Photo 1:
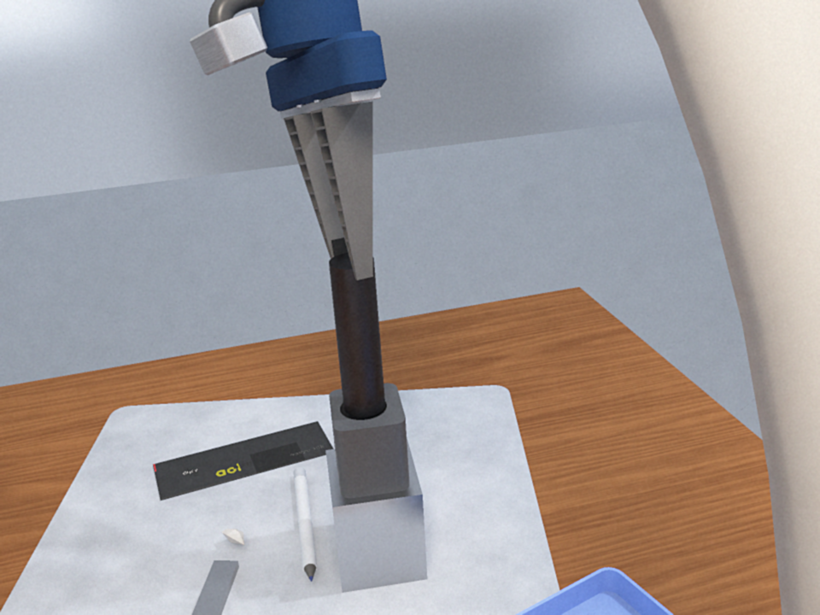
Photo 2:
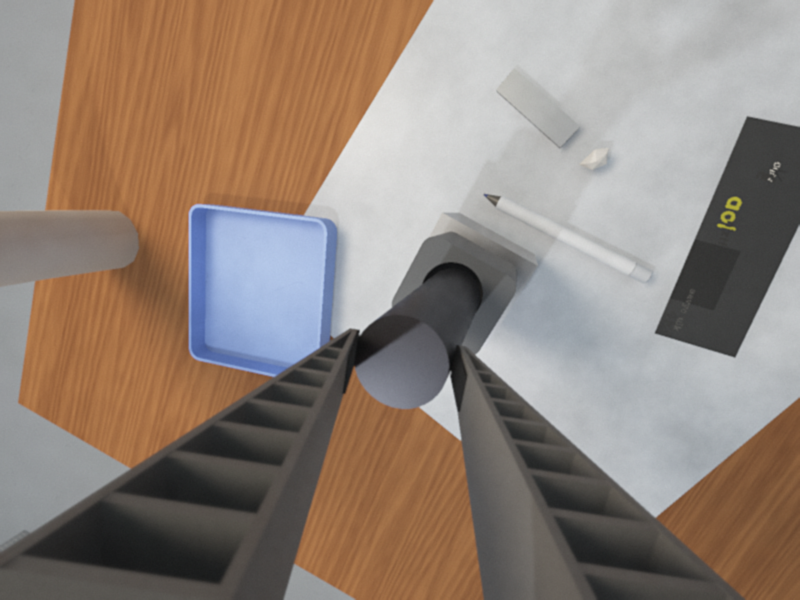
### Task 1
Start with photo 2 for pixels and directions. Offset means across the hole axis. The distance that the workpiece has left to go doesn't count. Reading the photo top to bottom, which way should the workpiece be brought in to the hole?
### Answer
Toward the top
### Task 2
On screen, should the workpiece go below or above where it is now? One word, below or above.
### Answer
above
